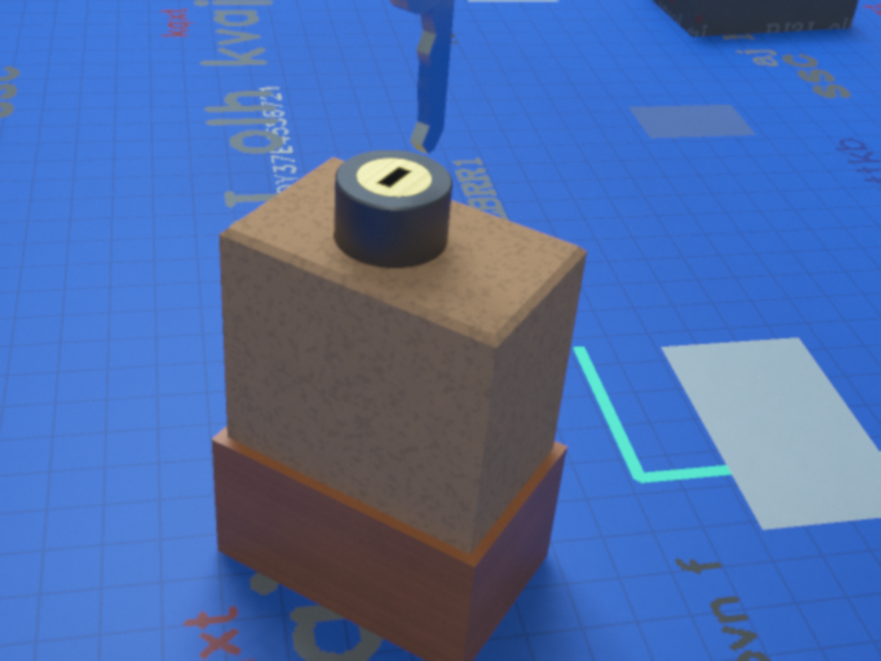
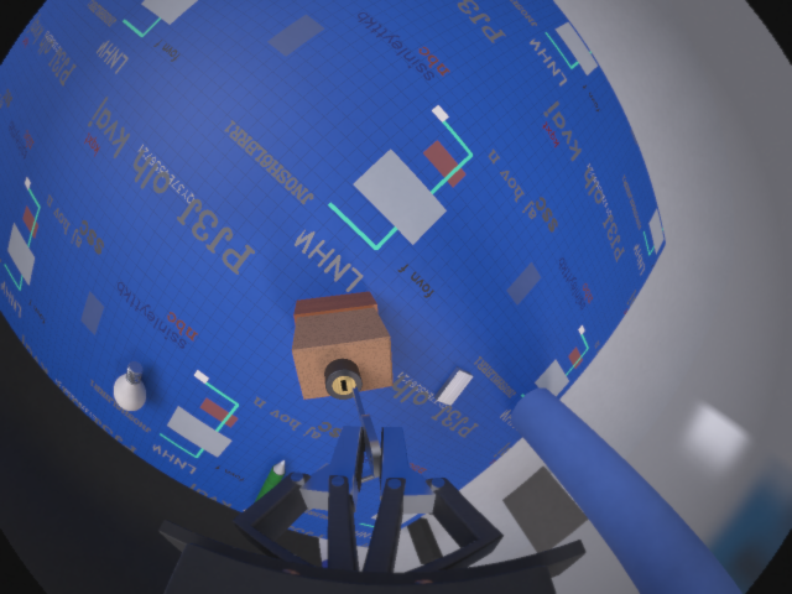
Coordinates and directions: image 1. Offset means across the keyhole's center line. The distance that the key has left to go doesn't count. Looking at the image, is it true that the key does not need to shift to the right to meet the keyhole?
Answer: Yes
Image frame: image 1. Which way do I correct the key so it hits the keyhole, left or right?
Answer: left
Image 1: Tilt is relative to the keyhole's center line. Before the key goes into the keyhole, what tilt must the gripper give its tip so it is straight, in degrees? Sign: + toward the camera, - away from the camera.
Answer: +4°
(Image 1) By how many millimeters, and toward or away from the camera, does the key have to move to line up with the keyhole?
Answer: 1.5 mm away from the camera.
